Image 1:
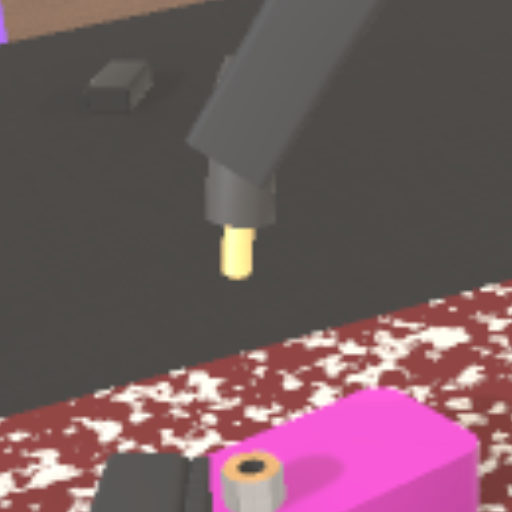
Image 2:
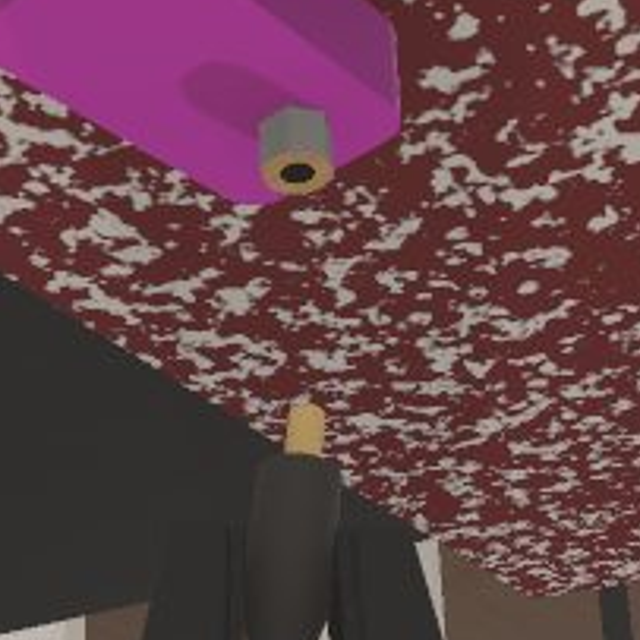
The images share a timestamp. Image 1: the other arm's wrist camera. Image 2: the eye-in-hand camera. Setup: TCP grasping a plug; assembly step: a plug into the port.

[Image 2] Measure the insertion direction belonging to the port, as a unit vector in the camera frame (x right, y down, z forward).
[-0.02, -0.95, 0.33]
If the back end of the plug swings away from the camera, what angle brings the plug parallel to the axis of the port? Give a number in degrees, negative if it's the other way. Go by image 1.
-6
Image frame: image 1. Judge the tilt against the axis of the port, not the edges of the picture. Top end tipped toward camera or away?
away
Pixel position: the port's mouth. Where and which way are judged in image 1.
(251, 466)
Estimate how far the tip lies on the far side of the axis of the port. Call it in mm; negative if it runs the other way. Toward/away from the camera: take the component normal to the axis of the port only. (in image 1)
-0.3
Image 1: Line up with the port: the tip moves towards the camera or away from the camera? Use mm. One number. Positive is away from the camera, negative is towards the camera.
0.3
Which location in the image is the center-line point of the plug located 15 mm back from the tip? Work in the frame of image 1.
(240, 197)
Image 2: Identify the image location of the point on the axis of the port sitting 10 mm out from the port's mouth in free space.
(299, 226)
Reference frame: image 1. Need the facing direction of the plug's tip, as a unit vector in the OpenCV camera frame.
[-0.08, 0.91, 0.41]
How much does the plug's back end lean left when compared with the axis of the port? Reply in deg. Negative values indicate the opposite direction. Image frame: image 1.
-9
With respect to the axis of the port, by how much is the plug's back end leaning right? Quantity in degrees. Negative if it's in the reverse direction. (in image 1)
9
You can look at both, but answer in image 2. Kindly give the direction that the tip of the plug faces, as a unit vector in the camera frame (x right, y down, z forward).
[0.12, -0.89, 0.44]
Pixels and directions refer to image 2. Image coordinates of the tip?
(307, 409)
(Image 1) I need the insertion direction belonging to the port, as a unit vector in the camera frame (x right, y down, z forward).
[0.06, 0.85, 0.52]
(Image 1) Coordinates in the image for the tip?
(236, 275)
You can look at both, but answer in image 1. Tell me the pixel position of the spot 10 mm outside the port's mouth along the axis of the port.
(247, 424)
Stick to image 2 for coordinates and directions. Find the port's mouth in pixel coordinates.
(297, 173)
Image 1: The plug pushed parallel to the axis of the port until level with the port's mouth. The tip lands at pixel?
(255, 467)
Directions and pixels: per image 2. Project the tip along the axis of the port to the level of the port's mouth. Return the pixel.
(298, 169)
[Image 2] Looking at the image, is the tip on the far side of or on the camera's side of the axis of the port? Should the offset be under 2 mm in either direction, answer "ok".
ok
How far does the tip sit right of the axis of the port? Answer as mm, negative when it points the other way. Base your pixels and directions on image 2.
0.2
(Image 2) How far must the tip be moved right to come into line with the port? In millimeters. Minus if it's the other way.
-0.2
